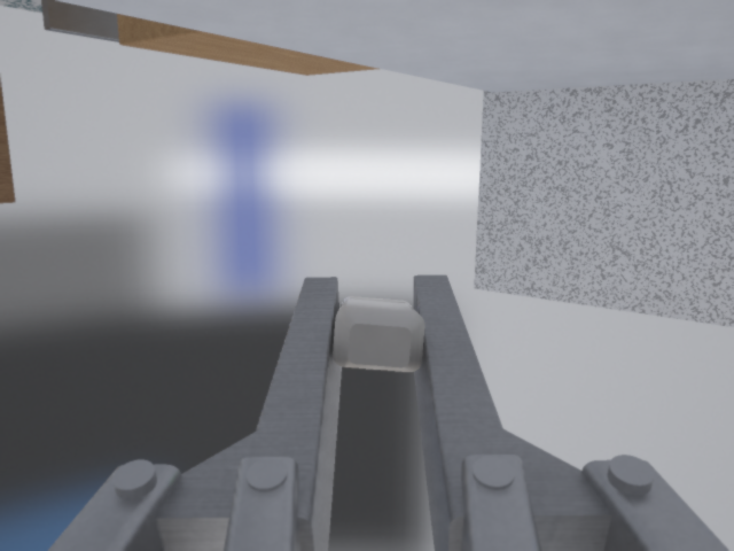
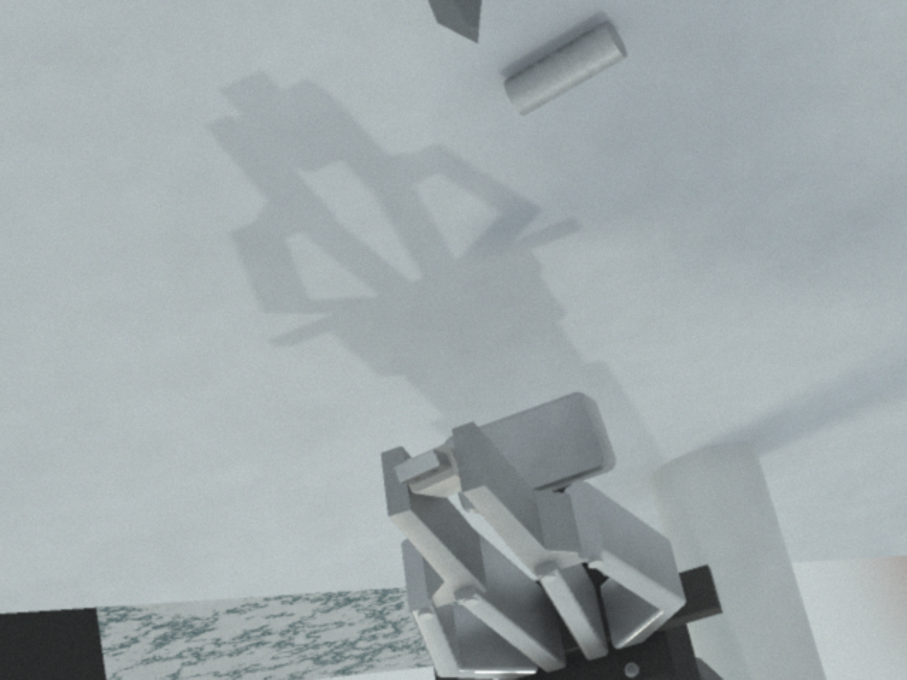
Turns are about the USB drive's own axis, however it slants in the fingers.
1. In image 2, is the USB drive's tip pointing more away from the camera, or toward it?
toward
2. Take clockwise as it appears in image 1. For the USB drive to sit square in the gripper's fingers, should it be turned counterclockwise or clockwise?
counterclockwise
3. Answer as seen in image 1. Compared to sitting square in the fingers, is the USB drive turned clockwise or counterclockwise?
clockwise
